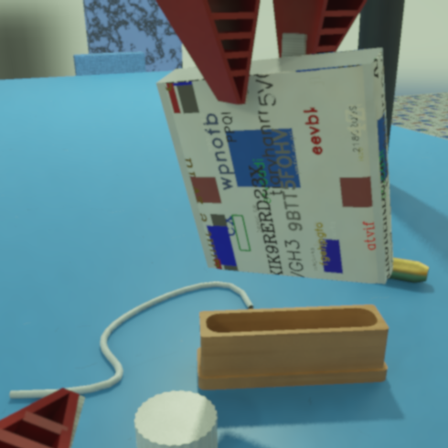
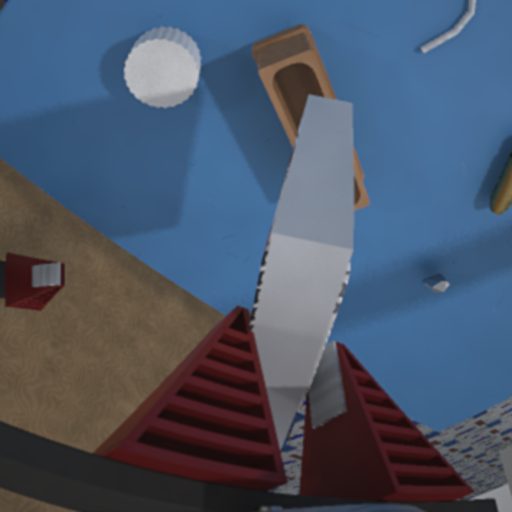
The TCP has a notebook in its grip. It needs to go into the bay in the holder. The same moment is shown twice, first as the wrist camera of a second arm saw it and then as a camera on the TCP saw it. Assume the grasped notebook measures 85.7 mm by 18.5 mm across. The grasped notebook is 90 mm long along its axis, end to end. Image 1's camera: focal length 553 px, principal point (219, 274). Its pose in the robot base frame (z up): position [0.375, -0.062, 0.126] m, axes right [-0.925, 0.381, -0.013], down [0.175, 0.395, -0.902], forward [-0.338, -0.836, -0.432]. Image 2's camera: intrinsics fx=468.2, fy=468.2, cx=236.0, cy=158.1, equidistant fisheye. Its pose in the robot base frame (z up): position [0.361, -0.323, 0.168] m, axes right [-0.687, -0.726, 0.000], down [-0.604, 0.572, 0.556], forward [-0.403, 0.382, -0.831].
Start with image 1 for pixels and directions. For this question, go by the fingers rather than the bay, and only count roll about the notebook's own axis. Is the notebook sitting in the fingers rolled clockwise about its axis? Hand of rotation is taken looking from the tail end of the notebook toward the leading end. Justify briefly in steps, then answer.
Across its leading end, its midline runs from (215, 257) to (391, 272)
Square in the fingers, that would run from (239, 237) to (369, 299)
So it's rolled about 27° anticlockwise
=> no

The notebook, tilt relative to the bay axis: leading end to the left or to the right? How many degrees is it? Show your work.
Leading end at (296, 264)
50 mm back along its center line: (279, 165)
If it were straight, that would be at (302, 156)
The difference has a component of 21.8 px to the left
At about 2.42 px/mm, that's 21.8 / 2.42 = 9.0 mm
Its tail end leans asin(9.0 / 50) = 10° that way, so its leading end points to the right
=> right, 10°

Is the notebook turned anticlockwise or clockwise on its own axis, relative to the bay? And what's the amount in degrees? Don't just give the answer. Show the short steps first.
Across its leading end, its midline runs from (215, 257) to (391, 272)
Matched to the bay, that would run from (206, 285) to (388, 243)
So it's rolled about 30° clockwise
=> clockwise, 30°

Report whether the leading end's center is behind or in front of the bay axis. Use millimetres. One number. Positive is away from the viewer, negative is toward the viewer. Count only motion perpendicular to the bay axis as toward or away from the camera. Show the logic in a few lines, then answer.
Image 1: leading end at (296, 264), bay at (291, 319)
Image 2: leading end at (309, 197), bay at (320, 144)
Let g be the gap along the axis, d the offset away from image 1's camera, and s the offset to the right in image 1
s ≈ 1.1 mm
In image 1 it looks 25.6 mm out along the axis: 0.86 g + 0.5 d = 25.6
In image 2 it looks -10.1 mm across the axis (right is positive): 0.99 d - 0.11 s = -10.1
Solving: g = 35.6 mm, d = -10.1 mm
=> -10.1

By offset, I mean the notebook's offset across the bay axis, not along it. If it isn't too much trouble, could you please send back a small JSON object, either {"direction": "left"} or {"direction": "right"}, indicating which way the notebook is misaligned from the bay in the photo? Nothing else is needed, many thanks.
{"direction": "right"}

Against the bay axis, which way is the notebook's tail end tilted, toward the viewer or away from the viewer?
toward
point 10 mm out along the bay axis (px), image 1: (292, 302)
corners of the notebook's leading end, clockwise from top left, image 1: (223, 247), (396, 259), (387, 285), (207, 268)
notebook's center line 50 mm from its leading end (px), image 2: (296, 274)
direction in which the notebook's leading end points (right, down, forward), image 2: [0.22, -0.42, 0.88]
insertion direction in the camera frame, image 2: [0.00, -0.56, 0.83]
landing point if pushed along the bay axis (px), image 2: (300, 150)
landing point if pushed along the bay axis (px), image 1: (293, 330)
